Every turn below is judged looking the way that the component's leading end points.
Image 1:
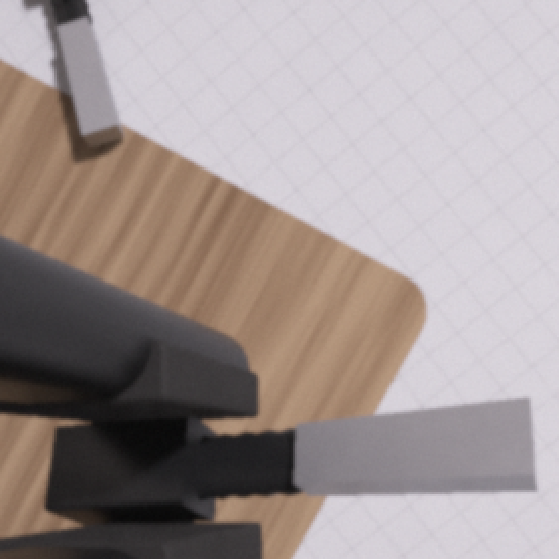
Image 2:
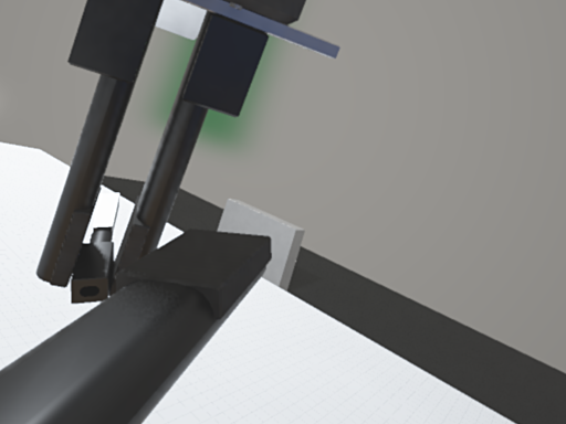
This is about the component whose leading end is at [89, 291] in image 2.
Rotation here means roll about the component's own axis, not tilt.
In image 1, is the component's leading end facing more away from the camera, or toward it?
away
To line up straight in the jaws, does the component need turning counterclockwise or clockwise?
counterclockwise
